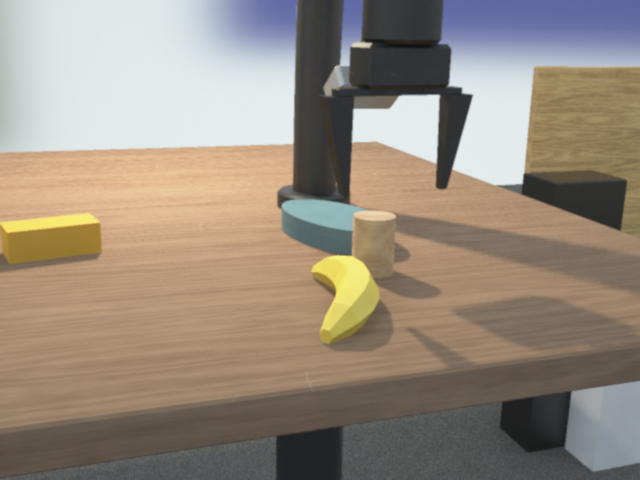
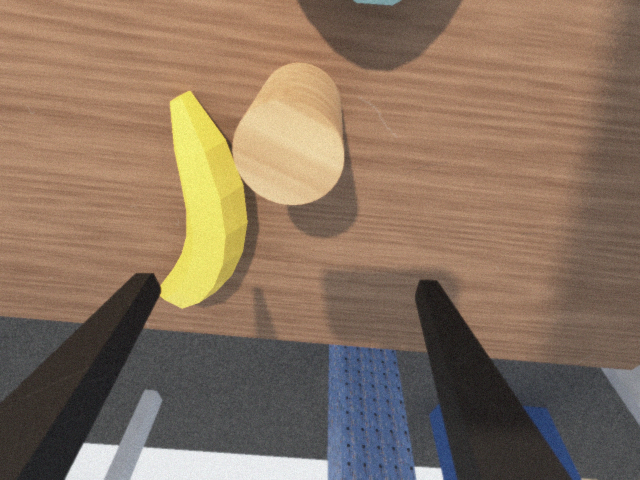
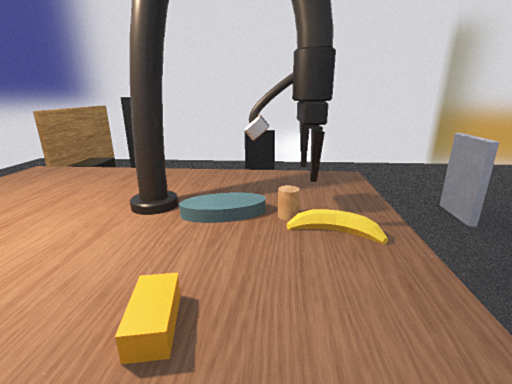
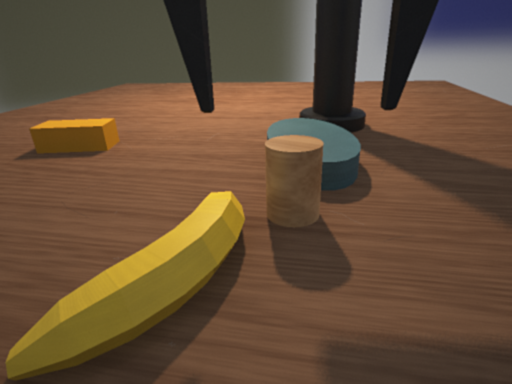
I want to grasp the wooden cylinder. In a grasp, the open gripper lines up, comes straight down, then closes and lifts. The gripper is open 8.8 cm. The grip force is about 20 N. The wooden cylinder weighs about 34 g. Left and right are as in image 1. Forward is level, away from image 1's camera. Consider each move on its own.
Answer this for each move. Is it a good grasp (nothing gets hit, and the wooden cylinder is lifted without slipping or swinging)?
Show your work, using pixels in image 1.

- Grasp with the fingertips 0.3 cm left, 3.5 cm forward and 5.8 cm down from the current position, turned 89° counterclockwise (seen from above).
Open fingertips: (362, 234) and (407, 260)
Their height above the table: 2.2 cm
Way in: a finger hits the oval block at (356, 231).
Answer: No.

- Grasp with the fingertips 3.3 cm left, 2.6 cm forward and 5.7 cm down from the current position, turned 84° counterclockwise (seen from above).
Open fingertips: (335, 235) and (370, 262)
Their height above the table: 2.2 cm
Way in: clear.
The fingers overlap it by 3.0 cm from their tips.
They meet a corner or a slope.
That's too steep for friction to hold.
Answer: No.

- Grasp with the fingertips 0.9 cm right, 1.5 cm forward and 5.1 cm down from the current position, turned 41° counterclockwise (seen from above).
Open fingertips: (382, 258) and (415, 234)
Their height above the table: 2.9 cm
Way in: clear.
Between the pads: nothing. They close 0.3 cm to the side of it.
Answer: No.
